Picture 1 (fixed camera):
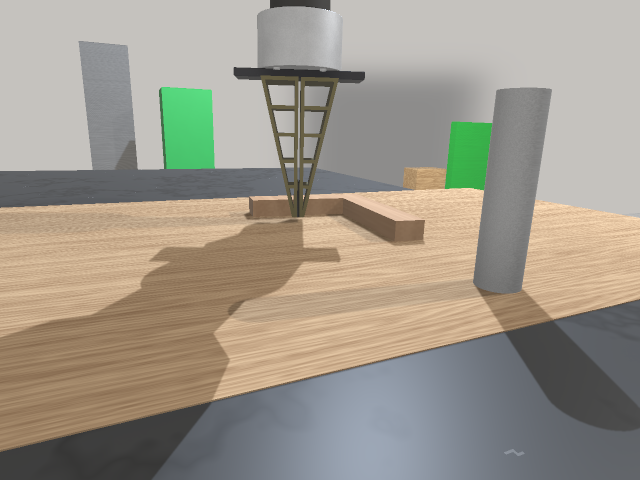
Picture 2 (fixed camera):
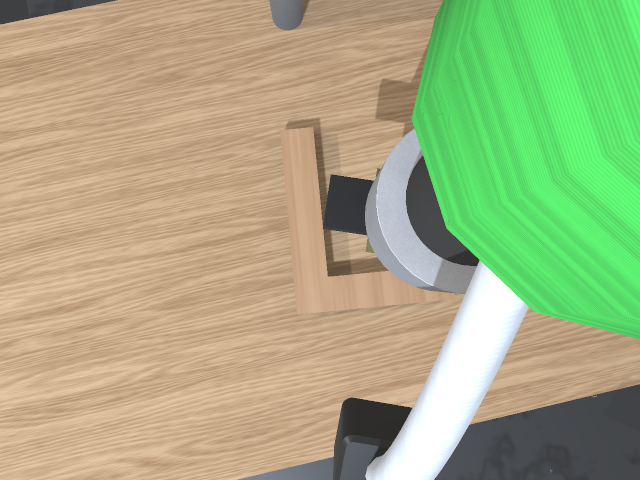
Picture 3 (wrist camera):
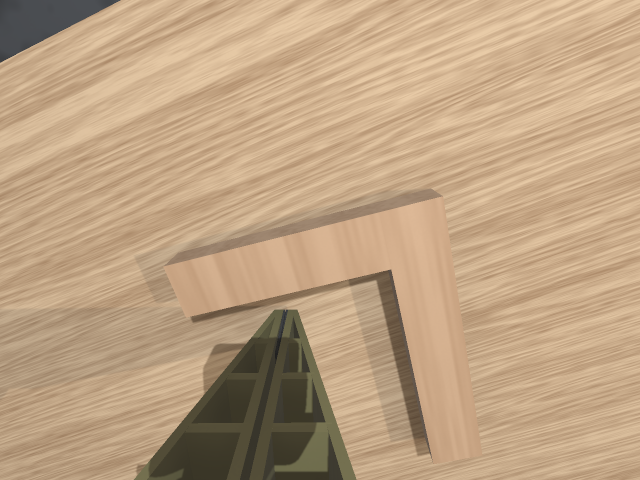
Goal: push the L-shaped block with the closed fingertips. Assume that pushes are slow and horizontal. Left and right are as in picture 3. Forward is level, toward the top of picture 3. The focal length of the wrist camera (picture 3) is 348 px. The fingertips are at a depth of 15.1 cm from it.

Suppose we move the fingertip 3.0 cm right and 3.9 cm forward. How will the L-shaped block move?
It slides, and turns clockwise by about 20° (seen from above).

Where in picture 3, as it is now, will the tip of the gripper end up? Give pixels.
(360, 243)
